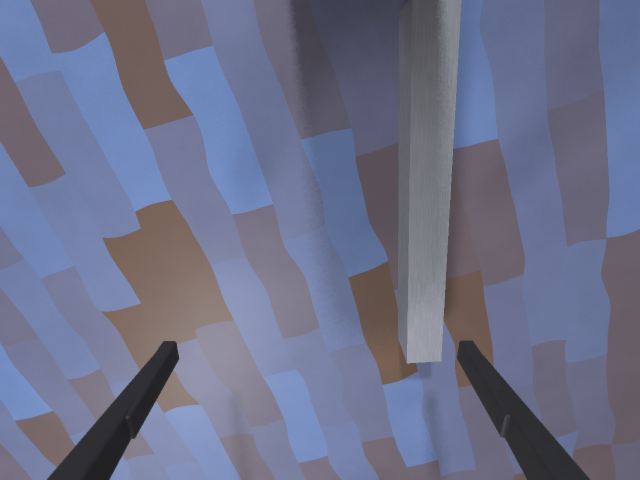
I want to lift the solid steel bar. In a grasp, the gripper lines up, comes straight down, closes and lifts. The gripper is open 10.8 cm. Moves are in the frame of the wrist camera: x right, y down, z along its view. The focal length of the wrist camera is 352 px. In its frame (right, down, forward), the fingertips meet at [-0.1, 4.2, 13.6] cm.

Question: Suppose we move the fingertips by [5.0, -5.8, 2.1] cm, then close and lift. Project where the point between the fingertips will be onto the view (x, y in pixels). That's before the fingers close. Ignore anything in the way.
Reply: [429, 205]

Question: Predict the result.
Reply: It's held firmly, and lifts cleanly.

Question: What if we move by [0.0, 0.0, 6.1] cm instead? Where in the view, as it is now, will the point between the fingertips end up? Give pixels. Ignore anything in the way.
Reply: [318, 315]

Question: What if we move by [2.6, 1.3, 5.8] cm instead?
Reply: [365, 339]

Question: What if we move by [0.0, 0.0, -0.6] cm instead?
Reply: [318, 354]
